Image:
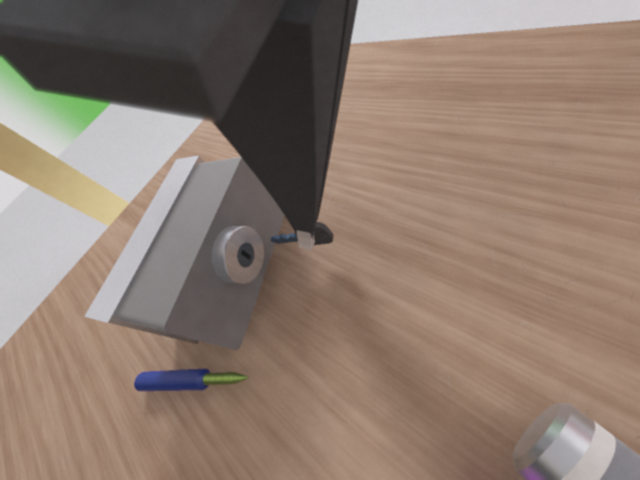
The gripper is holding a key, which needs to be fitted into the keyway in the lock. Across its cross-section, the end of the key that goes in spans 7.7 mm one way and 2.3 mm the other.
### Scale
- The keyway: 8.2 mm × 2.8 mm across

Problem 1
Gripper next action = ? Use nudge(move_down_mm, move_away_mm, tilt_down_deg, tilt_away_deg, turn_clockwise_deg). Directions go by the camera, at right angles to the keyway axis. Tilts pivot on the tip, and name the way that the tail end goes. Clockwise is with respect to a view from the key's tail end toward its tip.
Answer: nudge(9.2, -19.4, 7, 0, 0)
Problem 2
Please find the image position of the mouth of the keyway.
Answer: (246, 255)
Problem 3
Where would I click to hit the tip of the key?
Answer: (271, 239)
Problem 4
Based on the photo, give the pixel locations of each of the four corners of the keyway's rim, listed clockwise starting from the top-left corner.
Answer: (242, 249), (251, 255), (249, 260), (240, 254)
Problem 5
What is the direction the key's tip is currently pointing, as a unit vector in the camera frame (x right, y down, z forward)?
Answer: [-0.89, 0.10, 0.44]
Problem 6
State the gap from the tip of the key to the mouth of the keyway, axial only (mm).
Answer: 2.0
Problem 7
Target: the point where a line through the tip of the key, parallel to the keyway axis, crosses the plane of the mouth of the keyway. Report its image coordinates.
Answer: (268, 239)
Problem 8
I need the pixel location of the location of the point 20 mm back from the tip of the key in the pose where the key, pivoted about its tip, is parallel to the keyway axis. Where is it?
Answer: (300, 240)
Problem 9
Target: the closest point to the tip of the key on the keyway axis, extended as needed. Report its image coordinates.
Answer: (249, 255)
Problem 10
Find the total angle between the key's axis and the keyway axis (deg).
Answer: 7
